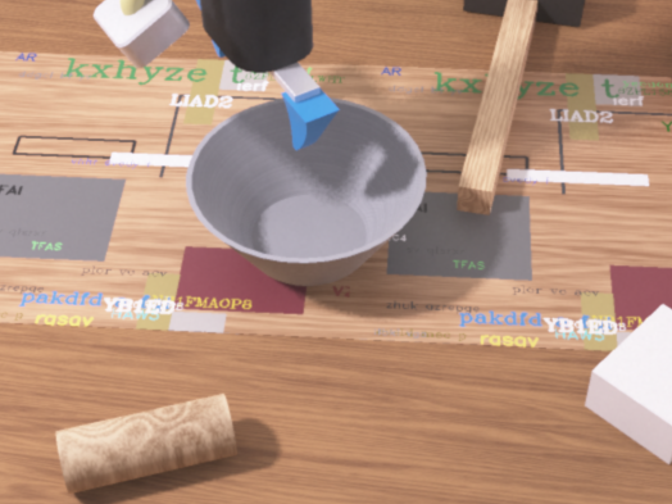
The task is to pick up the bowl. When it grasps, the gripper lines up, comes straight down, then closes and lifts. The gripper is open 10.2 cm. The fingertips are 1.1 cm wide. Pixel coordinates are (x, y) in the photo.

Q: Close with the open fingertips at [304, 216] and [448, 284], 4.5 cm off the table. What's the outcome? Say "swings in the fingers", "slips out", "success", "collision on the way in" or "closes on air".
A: swings in the fingers
